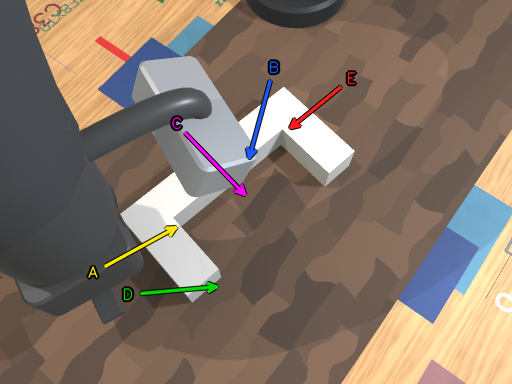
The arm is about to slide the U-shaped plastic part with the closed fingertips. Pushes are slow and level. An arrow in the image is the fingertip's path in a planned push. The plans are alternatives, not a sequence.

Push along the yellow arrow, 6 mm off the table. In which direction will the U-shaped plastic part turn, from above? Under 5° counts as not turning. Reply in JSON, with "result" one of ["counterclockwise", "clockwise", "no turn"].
{"result": "no turn"}

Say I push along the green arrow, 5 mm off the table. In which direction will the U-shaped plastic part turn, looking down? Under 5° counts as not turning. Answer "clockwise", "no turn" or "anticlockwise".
anticlockwise
